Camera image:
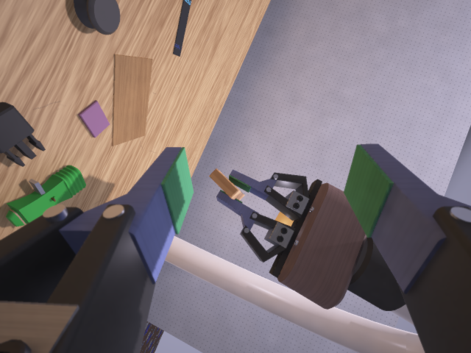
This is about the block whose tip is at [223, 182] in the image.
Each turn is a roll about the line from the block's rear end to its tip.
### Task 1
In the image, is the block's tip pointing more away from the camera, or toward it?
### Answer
toward

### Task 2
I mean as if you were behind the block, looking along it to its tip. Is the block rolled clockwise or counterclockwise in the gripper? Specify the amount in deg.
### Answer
counterclockwise, 15.8 degrees
